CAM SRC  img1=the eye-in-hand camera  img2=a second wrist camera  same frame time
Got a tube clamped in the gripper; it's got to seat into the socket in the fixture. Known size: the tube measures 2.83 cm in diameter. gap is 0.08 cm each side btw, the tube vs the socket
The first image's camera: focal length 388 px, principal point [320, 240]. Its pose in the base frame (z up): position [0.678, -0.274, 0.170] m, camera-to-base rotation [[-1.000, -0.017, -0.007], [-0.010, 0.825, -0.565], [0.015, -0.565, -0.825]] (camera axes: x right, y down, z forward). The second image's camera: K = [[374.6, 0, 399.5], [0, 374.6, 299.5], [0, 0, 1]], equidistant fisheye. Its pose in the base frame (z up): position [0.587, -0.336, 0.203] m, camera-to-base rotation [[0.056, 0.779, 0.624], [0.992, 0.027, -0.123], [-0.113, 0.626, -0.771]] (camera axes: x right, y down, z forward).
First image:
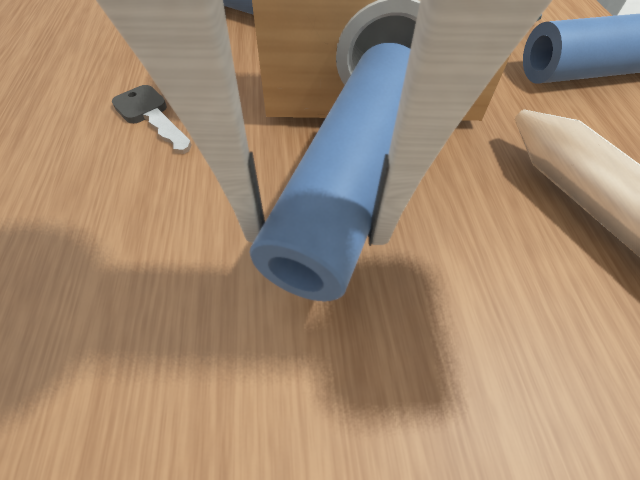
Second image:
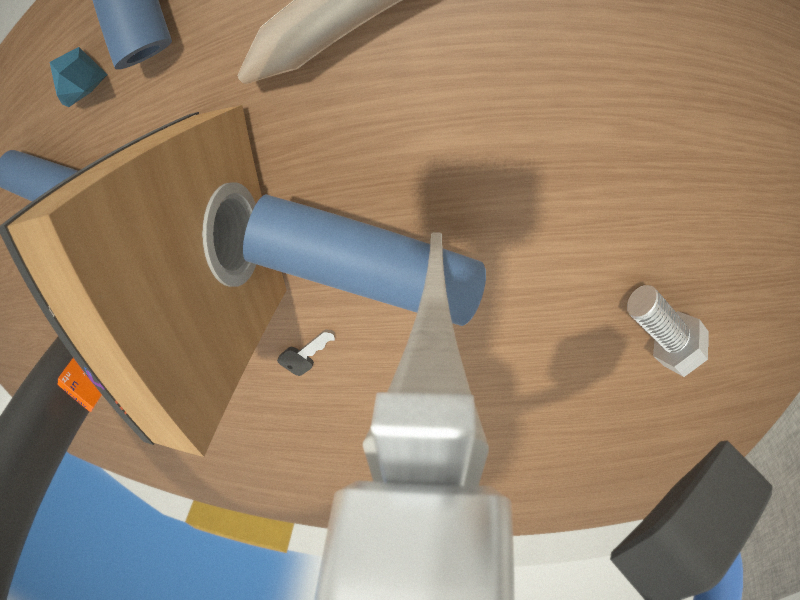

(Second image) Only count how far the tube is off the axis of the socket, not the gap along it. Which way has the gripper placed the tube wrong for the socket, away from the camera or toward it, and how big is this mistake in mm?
Away from the camera, 3.5 mm.

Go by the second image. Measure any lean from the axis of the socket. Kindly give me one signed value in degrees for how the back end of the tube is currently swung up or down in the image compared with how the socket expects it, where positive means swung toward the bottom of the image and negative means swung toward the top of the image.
+18°

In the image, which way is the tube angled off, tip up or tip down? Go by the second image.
Tip up

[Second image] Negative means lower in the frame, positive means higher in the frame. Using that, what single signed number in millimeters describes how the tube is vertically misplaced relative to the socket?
+2.2 mm

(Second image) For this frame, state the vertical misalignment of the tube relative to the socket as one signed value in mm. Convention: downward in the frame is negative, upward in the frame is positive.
+2.2 mm

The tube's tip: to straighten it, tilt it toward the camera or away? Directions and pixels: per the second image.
Away, by 12°.
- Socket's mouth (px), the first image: [390, 57]
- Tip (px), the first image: [391, 78]
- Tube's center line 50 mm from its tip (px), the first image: [348, 165]
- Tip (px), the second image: [257, 228]
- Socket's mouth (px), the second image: [236, 234]
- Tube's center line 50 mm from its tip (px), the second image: [373, 262]
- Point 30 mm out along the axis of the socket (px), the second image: [303, 231]
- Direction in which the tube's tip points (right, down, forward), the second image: [-0.95, -0.29, -0.13]
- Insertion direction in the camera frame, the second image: [-0.99, -0.03, 0.12]
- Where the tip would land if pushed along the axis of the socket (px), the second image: [240, 228]
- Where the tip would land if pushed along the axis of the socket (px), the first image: [389, 66]

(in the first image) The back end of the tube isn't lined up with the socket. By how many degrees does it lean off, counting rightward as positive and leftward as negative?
-21°

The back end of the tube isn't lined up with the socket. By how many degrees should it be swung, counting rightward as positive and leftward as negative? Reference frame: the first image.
+21°
